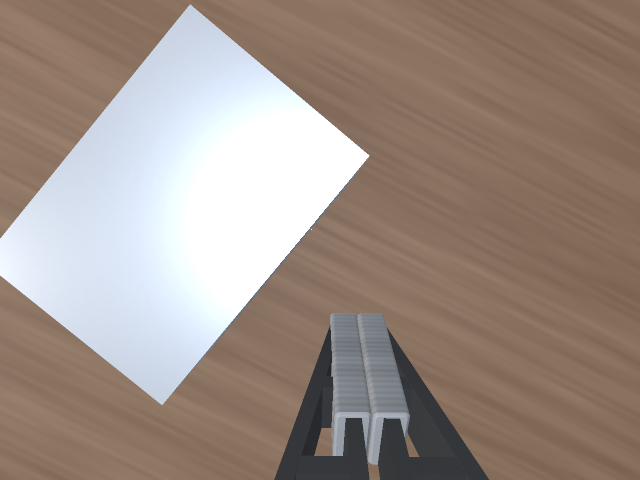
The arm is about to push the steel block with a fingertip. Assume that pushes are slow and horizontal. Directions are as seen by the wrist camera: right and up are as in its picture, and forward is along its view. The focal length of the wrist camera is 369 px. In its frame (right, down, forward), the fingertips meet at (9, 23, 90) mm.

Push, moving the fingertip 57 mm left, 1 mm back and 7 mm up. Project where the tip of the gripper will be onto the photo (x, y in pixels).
(122, 306)

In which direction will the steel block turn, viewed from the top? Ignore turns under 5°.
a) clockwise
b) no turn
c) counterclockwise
a

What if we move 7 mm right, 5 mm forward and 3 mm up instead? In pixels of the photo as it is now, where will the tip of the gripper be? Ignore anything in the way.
(380, 316)

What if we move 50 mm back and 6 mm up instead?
(399, 393)
